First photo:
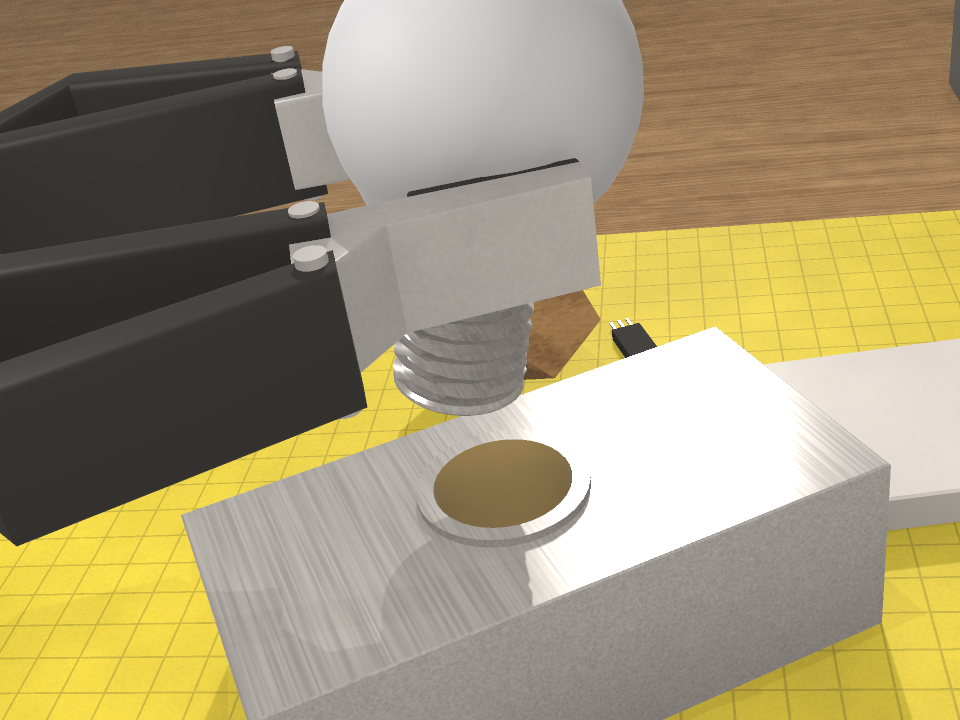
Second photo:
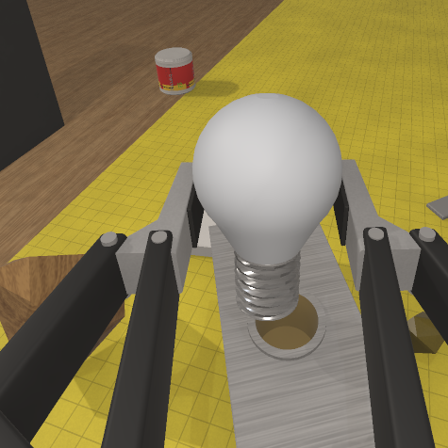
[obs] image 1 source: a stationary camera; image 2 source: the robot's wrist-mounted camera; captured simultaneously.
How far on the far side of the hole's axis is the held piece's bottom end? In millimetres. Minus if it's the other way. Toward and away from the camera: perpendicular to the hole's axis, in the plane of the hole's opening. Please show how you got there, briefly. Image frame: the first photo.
The first photo: bottom at (458,381), hole at (502,481)
The second photo: bottom at (267,298), hole at (286,318)
Let g be the gap along the axis, d the offset away from the first photo's camera, and s the offset to the right in the first photo
s ≈ -5.2 mm
In the first photo it looks 20.2 mm out along the axis: 0.79 g + 0.61 d + 0.01 s = 20.2
In the second photo it looks -7.7 mm across the axis (right is positive): -1.0 d + 0.05 s = -7.7
Solving: g = 19.9 mm, d = 7.4 mm
Answer: 7.4
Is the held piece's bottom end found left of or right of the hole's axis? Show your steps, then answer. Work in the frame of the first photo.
Bottom at (458,381), hole at (502,481)
Gap along the axis ≈ 19.8 mm
Pushed straight in, it lands at (472,463)
Its miss has a component of 26.3 px left
Scale that way ≈ 5.05 px/mm
Offset = 26.3 / 5.05 = 5.2 mm
Answer: Left
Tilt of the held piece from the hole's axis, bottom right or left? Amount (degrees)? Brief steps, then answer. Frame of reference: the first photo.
Bottom at (458,381)
50 mm back along its center line: (478,134)
If it were straight, that would be at (415,137)
The difference has a component of 63.1 px right
At about 5.88 px/mm, that's 63.1 / 5.88 = 10.7 mm
Its back end leans asin(10.7 / 50) = 12° that way, so its bottom points left
Answer: Left, 12°
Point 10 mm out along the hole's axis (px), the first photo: (496,440)
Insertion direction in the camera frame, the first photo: [0.14, 0.84, 0.53]
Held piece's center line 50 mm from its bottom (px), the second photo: (267,186)
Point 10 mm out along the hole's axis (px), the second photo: (286,303)
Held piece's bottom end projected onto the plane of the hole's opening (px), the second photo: (268,328)
